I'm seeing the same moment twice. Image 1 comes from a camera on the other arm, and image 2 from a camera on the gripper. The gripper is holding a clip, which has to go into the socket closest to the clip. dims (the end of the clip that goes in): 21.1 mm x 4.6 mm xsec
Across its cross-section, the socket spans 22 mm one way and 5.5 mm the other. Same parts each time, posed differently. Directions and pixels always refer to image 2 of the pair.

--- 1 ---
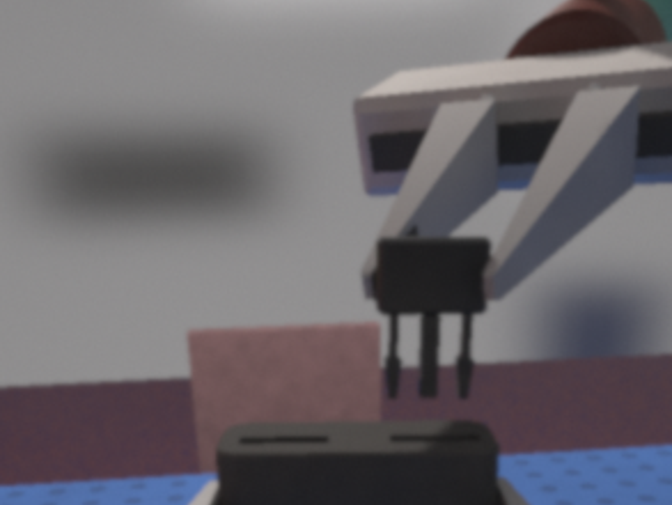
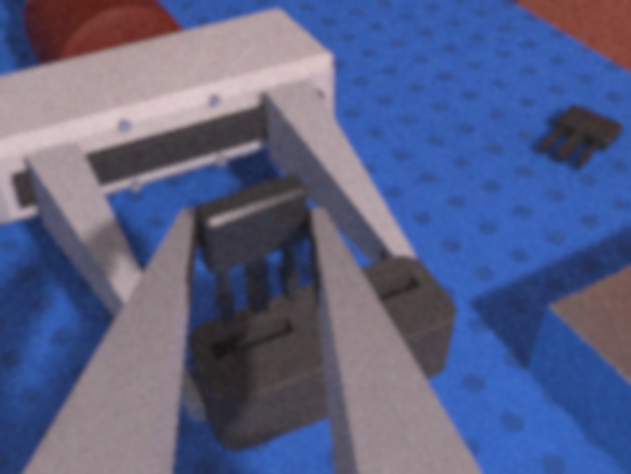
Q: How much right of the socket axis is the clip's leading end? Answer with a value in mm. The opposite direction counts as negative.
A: 1.9
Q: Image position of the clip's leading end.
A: [258, 307]
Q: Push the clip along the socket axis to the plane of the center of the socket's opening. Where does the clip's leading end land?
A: [259, 335]

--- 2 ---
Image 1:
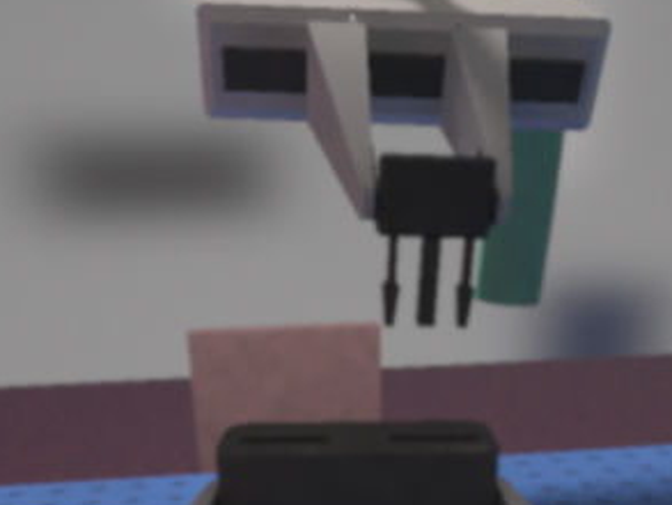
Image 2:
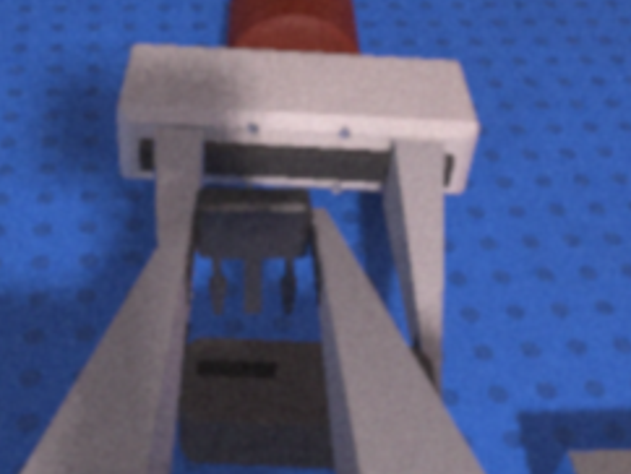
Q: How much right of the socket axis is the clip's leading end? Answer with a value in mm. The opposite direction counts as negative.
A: 2.9
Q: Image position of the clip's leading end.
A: [253, 308]
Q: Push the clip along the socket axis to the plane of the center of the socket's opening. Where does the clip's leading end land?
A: [248, 372]

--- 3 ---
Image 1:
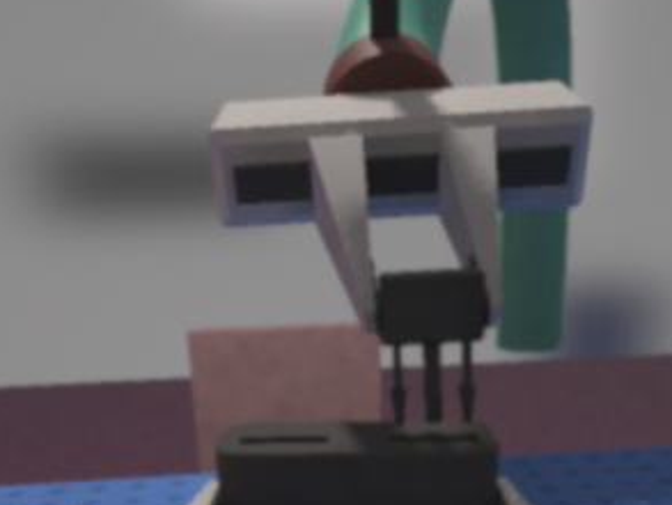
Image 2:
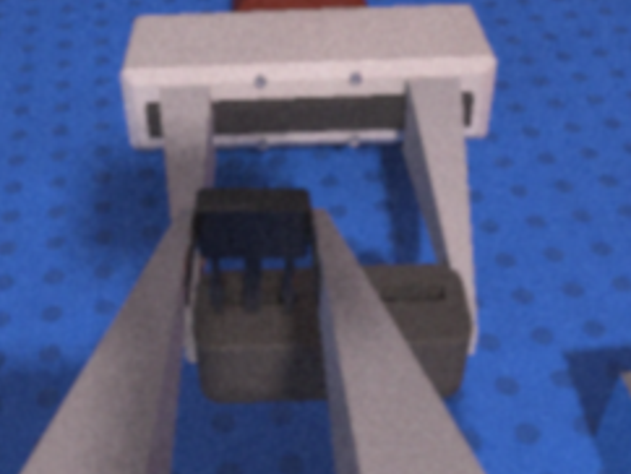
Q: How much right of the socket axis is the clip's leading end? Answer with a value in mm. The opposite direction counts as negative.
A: -0.4
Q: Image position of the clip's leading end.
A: [253, 308]
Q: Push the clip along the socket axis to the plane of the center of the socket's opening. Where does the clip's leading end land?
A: [253, 315]

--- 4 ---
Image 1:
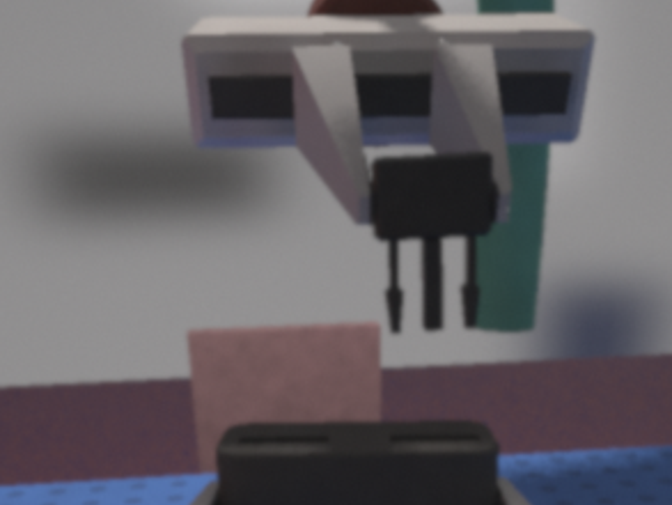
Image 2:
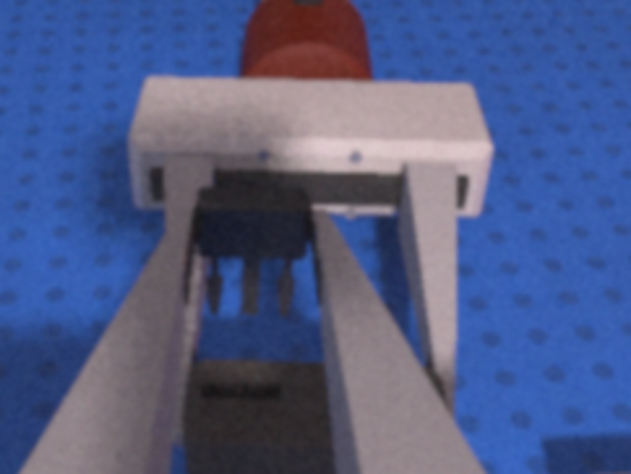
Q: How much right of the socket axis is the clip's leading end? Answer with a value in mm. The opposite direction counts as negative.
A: 1.9
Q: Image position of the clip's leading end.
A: [249, 308]
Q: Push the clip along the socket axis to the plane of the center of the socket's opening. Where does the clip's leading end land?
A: [249, 377]

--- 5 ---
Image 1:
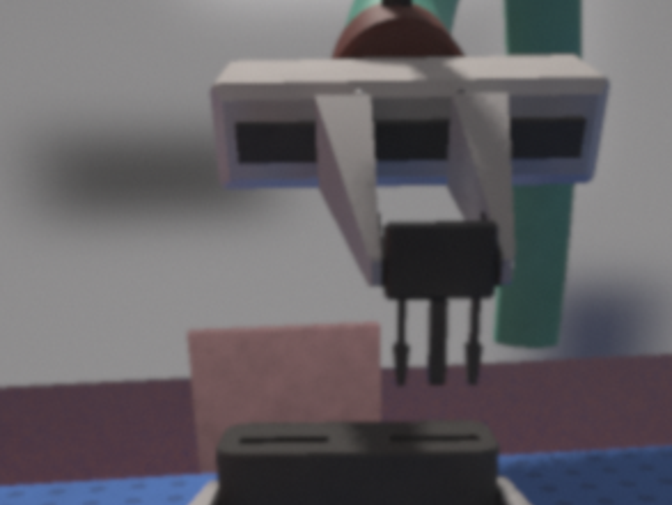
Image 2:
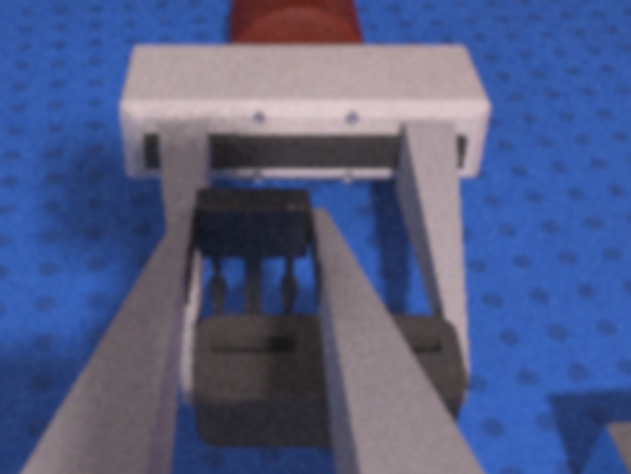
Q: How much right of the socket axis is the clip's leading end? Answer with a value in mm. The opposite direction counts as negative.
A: 0.0
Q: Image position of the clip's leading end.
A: [253, 308]
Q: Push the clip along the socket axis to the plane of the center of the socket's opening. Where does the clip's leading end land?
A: [253, 344]
